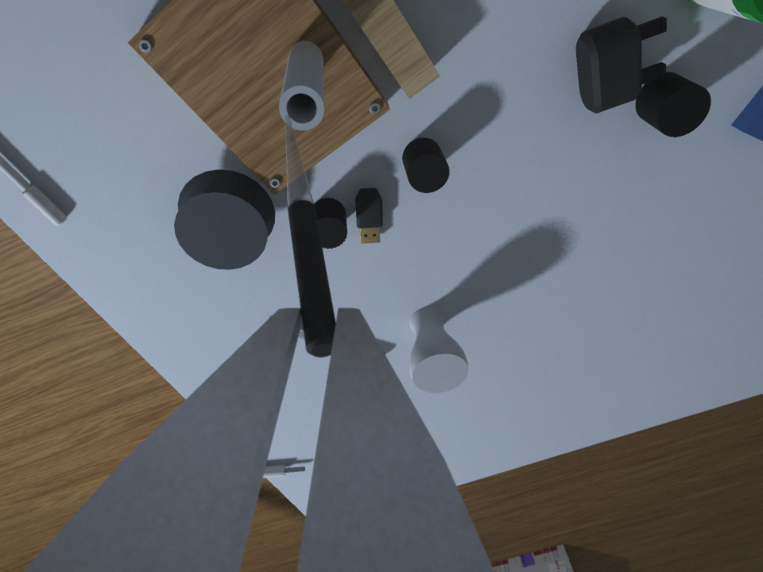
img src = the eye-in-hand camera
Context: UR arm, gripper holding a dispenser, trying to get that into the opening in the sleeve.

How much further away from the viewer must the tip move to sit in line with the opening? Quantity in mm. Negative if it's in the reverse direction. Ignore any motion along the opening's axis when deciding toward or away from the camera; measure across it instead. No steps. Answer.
2
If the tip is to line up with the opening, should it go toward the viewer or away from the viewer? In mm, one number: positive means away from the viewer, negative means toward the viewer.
2
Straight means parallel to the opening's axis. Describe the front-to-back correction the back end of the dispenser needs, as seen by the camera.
Leaning toward the camera
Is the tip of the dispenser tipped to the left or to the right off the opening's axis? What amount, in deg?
9° left
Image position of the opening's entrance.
(301, 108)
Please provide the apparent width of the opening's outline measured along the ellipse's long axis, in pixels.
31
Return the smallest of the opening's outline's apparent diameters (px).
29
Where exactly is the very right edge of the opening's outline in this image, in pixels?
(316, 111)
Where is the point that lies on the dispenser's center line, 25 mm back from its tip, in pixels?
(294, 164)
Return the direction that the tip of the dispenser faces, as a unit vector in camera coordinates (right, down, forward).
[-0.20, -0.77, 0.61]
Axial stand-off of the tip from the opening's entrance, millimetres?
15 mm
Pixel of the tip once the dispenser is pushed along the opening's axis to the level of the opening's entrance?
(289, 102)
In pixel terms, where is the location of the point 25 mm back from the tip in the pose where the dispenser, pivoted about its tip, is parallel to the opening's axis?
(282, 146)
